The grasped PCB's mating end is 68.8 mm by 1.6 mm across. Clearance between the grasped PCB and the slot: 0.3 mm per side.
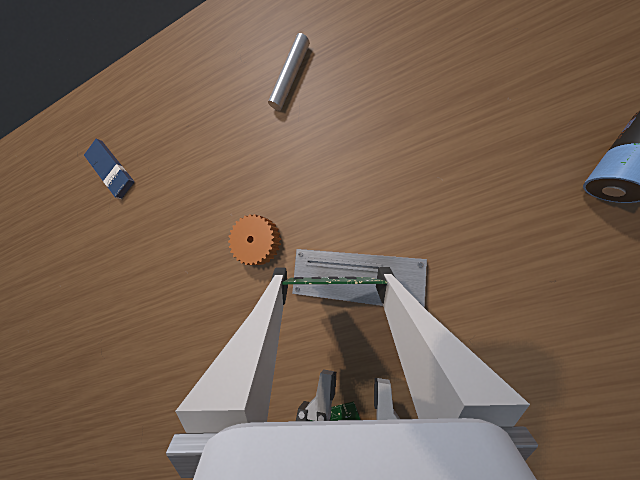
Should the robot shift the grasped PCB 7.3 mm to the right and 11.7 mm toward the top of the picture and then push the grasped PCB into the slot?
No. Tilt the grasped PCB's back end 16° to the left, pivoting on its leading end. Roll it 6° clockwise, as seen from its back end. Then make that move, and push it straight in.
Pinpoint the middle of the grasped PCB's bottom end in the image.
(330, 278)
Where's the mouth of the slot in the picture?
(341, 264)
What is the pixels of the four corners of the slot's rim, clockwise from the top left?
(308, 260), (378, 266), (377, 269), (308, 262)
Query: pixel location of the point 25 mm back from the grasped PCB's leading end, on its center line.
(332, 280)
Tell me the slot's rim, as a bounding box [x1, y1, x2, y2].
[308, 260, 378, 269]
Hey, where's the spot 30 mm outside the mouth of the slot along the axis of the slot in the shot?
(335, 264)
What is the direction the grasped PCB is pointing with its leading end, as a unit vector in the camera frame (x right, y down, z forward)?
[-0.02, 0.11, 0.99]
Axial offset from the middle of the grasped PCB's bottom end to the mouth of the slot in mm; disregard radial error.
Hard to tell from nearly end-on: roughly 16 to 39 mm. A look from the side would help.
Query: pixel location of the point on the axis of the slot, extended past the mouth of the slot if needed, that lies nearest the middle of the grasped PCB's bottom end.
(338, 264)
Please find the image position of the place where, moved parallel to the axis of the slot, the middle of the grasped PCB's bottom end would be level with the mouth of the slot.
(334, 276)
